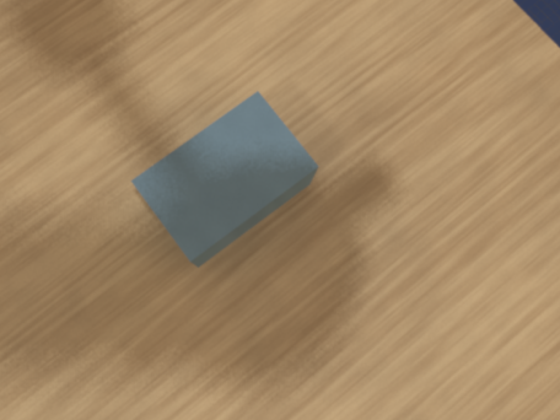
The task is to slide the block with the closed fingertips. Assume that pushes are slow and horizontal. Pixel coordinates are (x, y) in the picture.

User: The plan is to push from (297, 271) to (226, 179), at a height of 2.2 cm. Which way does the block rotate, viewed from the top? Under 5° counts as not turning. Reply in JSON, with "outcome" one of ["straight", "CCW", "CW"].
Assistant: {"outcome": "straight"}

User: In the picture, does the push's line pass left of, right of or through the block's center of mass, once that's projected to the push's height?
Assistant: Through it

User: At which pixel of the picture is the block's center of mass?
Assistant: (226, 182)

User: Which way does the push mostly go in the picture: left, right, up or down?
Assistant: up
